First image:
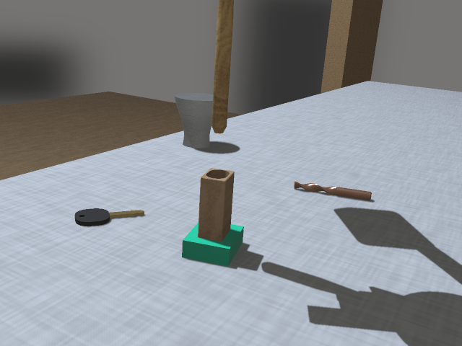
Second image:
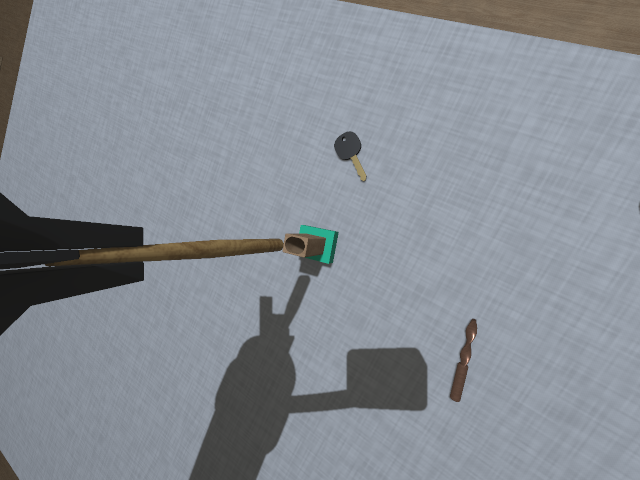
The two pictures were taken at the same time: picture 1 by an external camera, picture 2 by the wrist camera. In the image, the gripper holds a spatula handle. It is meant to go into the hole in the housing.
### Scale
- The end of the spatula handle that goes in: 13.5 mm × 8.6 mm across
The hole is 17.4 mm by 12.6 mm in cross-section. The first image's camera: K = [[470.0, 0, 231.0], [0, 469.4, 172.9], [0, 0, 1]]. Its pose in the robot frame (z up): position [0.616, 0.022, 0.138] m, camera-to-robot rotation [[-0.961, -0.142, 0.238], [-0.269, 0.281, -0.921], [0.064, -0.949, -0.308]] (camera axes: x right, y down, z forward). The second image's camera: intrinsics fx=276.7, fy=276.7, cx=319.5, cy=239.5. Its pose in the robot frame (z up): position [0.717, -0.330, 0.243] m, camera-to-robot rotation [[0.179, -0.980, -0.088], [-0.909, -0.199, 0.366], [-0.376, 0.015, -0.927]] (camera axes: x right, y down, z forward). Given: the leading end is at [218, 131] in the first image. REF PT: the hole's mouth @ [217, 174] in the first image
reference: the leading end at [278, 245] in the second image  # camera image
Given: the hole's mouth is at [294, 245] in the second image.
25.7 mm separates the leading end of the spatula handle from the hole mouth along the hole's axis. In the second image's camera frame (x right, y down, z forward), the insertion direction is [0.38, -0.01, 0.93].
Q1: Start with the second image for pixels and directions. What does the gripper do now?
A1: Roll the spatula handle 18.1 degrees clockwise, as seen from its rear end. Then guide it straight in.

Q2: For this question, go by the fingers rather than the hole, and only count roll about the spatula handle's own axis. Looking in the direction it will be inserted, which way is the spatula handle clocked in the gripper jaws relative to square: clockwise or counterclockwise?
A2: Counterclockwise

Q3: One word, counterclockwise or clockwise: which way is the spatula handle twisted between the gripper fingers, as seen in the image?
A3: counterclockwise
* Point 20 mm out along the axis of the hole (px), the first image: [219, 141]
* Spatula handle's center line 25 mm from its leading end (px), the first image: [221, 88]
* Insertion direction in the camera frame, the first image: [-0.06, 0.95, 0.31]
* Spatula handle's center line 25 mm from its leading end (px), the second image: [256, 246]
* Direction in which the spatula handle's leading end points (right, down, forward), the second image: [0.38, -0.01, 0.93]
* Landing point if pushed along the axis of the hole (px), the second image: [295, 244]
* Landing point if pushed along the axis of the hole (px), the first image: [216, 173]
